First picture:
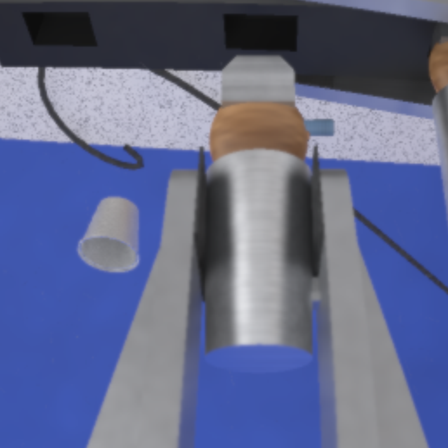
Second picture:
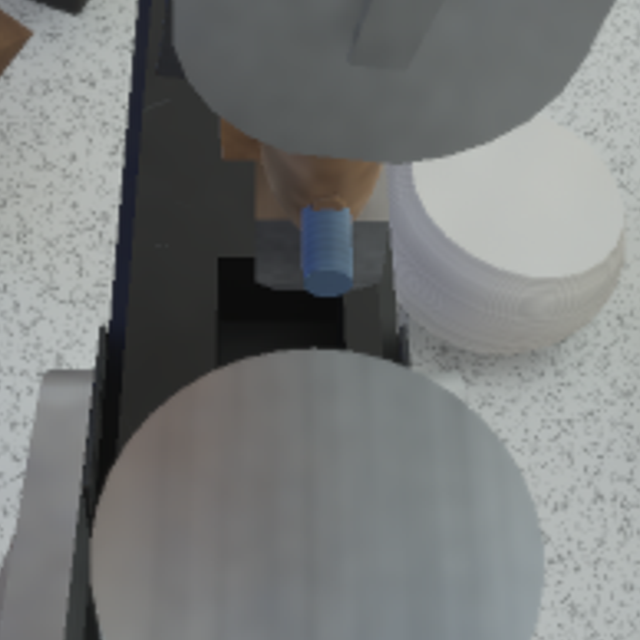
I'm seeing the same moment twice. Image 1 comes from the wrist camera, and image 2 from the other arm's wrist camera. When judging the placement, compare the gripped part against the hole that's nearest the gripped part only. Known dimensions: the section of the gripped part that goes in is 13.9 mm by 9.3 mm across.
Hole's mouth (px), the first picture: x=260, y=32
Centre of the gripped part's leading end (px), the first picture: x=257, y=65
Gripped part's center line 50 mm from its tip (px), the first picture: x=259, y=296
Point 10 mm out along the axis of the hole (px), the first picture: x=258, y=67
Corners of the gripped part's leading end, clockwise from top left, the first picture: x=236, y=56, x=279, y=55, x=278, y=74, x=237, y=74
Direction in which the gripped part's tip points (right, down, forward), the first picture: [0.03, -0.82, 0.57]
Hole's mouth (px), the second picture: x=280, y=329
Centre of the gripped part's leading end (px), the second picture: x=313, y=245
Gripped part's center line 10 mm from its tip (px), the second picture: x=318, y=167
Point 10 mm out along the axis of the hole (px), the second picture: x=283, y=257
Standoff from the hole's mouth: 0.0115 m
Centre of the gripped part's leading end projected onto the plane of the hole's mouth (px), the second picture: x=308, y=328
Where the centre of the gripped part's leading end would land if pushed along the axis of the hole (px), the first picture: x=260, y=25
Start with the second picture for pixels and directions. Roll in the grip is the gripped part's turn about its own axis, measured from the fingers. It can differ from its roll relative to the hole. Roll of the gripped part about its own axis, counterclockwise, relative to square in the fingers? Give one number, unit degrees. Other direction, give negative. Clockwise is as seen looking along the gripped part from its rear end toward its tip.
0
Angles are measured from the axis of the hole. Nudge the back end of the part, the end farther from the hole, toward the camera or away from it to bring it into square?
Away from it
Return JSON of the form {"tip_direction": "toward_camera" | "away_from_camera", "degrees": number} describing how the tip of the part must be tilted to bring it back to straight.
{"tip_direction": "toward_camera", "degrees": 4}
